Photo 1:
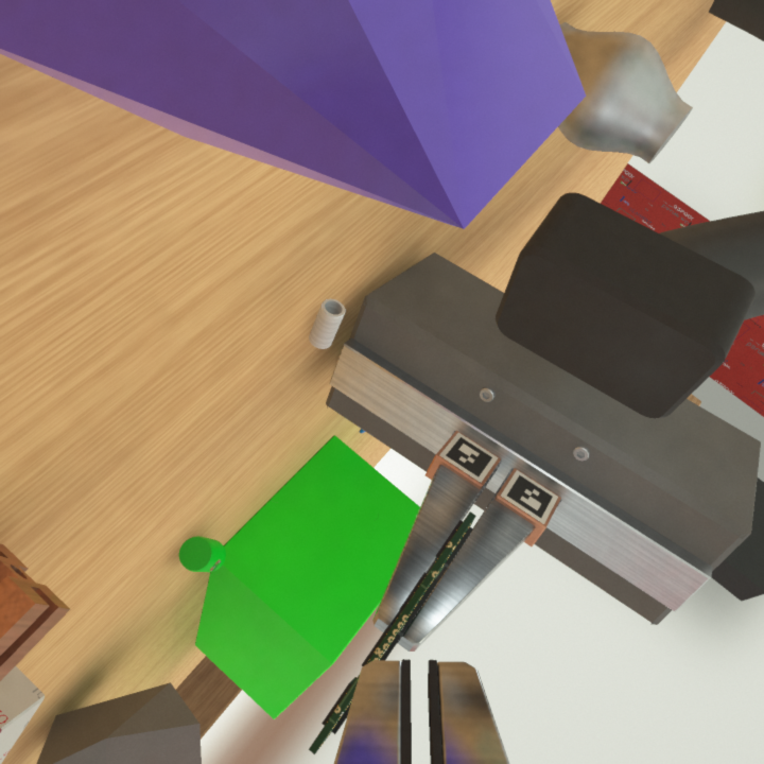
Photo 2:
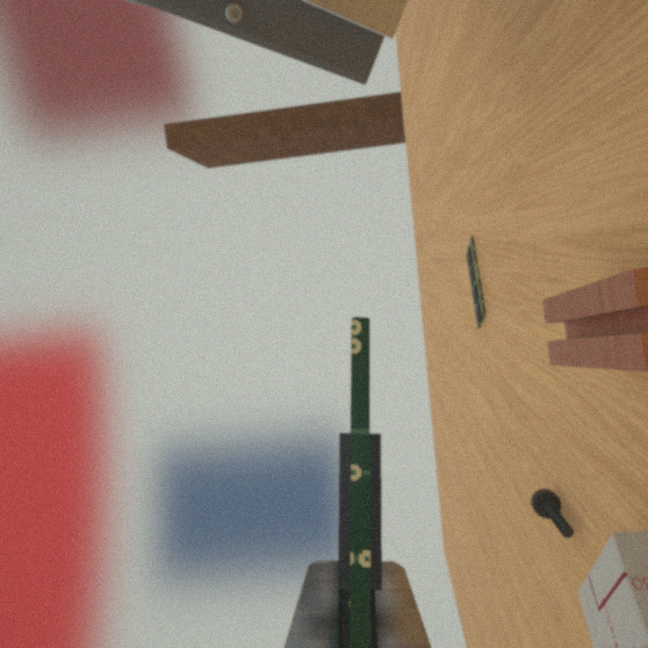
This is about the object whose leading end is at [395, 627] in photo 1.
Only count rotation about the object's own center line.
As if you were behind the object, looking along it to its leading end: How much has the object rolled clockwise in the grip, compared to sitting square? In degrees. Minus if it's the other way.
-1

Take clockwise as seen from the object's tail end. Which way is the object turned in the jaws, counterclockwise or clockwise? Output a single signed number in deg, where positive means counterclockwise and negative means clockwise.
+1

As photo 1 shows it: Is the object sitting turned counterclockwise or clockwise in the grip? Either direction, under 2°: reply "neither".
neither
